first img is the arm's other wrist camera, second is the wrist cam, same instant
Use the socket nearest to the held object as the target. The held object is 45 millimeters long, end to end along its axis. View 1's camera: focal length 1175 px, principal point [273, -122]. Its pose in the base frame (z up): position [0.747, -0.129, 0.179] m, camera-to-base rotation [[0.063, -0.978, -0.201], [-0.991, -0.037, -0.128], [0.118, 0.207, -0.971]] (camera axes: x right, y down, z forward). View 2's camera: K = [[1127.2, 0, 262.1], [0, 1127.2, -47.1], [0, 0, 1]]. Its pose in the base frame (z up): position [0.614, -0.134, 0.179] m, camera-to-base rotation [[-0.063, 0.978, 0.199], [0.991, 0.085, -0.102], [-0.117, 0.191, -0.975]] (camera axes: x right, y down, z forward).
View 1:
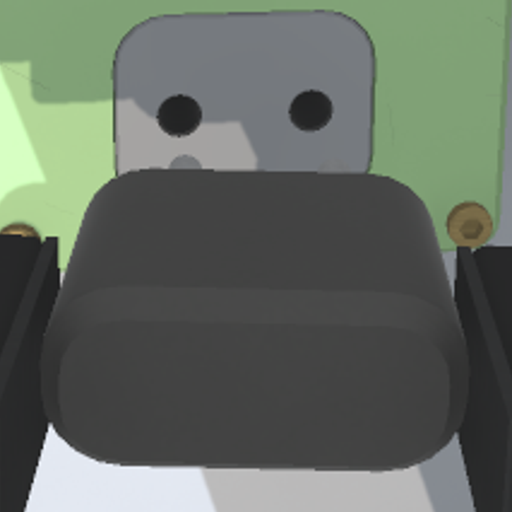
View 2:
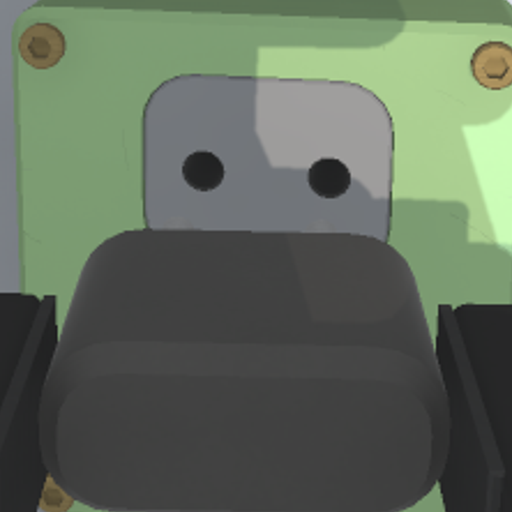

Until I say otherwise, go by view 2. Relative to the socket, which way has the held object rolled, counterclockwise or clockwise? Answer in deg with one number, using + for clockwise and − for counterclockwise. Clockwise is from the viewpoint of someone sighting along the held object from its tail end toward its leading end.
1
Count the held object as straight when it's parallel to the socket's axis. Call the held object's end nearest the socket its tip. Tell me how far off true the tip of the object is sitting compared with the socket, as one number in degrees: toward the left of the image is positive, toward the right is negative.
7°
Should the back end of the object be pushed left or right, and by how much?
Left, 7°
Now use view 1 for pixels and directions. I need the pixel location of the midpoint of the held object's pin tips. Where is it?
[259, 170]
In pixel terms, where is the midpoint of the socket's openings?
[245, 113]
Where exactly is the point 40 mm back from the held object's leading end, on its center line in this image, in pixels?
[255, 358]
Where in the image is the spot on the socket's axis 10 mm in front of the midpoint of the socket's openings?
[252, 143]
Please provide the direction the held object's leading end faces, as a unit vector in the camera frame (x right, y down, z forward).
[0.00, -0.20, 0.98]
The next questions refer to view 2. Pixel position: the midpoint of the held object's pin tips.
[249, 231]
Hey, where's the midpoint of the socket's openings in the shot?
[265, 174]
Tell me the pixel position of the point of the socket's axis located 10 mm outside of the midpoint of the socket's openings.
[257, 201]
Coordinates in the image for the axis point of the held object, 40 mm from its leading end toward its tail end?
[244, 410]
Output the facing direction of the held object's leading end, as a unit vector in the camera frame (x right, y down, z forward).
[0.00, -0.20, 0.98]
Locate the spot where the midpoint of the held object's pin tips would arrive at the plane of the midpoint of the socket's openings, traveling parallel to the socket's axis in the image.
[265, 176]
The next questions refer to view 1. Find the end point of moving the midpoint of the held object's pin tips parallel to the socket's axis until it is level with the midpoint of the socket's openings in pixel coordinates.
[245, 111]
